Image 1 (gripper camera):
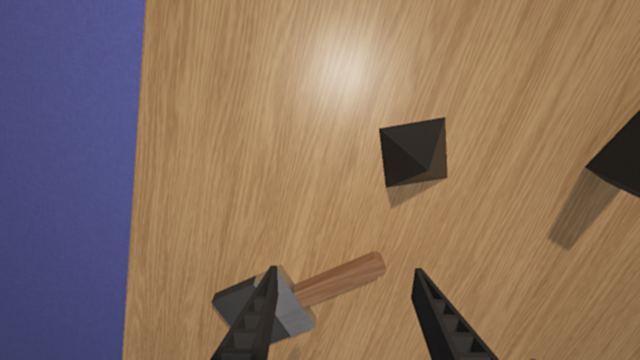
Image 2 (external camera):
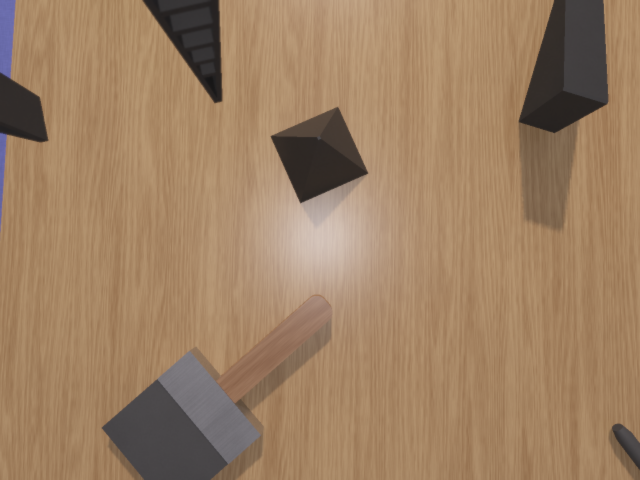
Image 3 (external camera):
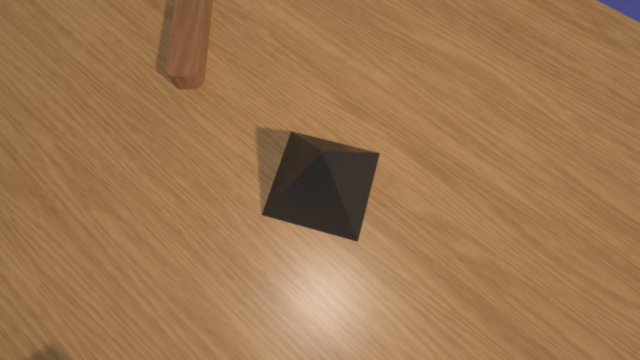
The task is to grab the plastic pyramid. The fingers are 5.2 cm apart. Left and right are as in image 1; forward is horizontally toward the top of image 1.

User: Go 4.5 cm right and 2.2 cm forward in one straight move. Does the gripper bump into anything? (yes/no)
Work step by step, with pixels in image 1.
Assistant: Path of the gripper's tip: (345, 282) to (473, 232)
Height above the table: 14.3 cm to 14.3 cm
Nothing is in the way.
Answer: no
